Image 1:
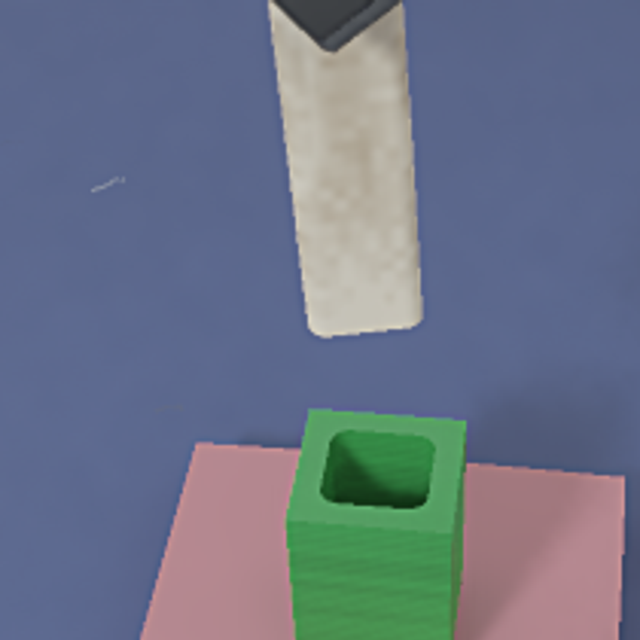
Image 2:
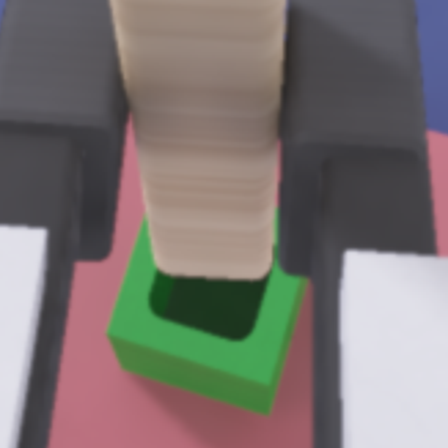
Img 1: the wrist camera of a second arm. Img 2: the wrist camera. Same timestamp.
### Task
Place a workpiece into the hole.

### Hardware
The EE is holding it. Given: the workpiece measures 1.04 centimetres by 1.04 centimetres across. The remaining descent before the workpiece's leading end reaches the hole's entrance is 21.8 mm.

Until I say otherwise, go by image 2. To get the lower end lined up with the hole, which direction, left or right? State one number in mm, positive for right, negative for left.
-0.8
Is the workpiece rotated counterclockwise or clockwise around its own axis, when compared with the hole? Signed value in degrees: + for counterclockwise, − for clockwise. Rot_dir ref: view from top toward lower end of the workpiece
14
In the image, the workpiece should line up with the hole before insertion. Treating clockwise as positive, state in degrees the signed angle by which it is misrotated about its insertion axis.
-14°
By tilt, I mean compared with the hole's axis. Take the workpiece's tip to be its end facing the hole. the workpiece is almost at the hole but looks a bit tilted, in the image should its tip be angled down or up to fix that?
its tip should be angled up.
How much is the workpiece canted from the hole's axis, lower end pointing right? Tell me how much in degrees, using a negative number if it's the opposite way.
-1
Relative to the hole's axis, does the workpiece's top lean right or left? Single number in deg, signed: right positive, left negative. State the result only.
1
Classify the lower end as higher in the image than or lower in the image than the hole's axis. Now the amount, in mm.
Higher, 1.0 mm
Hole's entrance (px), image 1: [378, 468]
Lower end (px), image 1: [361, 297]
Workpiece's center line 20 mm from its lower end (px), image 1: [345, 116]
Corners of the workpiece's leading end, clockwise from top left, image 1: [301, 271], [410, 259], [424, 325], [310, 338]
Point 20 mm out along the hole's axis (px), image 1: [373, 316]
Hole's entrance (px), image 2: [212, 275]
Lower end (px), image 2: [215, 217]
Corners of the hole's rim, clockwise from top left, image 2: [176, 206], [281, 238], [249, 347], [142, 313]
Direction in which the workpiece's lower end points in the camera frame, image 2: [0.01, 0.48, 0.88]
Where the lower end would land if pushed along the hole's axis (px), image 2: [220, 265]
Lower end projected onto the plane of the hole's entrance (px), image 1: [367, 464]
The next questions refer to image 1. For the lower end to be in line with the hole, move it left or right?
Right
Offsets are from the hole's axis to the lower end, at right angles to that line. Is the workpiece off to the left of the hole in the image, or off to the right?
It's off to the left.
